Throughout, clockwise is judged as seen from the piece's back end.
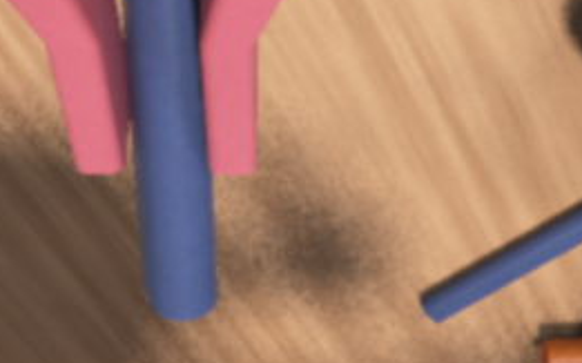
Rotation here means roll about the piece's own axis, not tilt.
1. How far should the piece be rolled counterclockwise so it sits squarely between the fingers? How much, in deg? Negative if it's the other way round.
-19
